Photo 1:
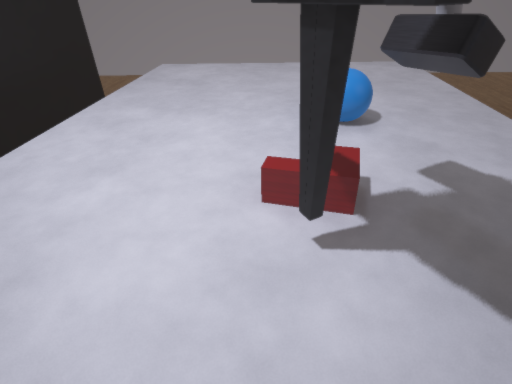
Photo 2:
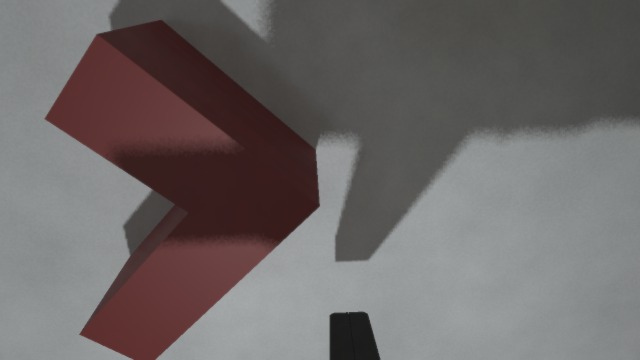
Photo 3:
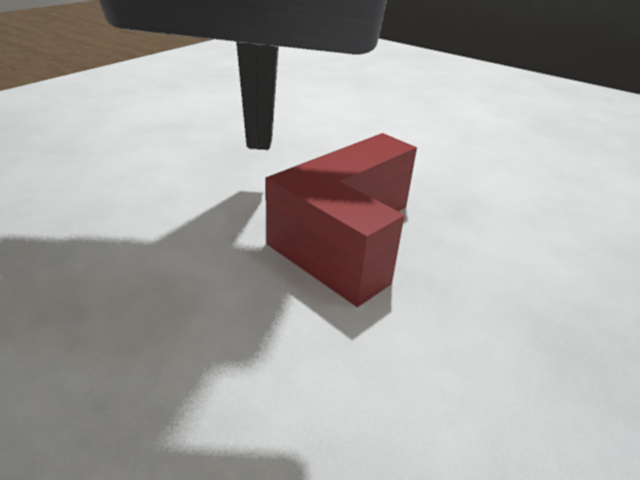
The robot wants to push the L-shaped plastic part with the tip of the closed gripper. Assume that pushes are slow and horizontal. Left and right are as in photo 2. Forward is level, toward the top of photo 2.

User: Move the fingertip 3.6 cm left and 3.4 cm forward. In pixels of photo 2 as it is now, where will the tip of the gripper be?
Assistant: [214, 232]

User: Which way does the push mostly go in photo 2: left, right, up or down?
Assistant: left

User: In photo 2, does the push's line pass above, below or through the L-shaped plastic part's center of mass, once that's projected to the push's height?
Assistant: Through it

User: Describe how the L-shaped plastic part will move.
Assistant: It slides along with almost no turn.

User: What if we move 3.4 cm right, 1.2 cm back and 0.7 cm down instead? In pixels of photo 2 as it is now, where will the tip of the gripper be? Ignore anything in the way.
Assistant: [444, 326]

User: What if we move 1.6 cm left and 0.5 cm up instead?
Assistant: [295, 336]

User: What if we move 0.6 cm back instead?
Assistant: [347, 335]
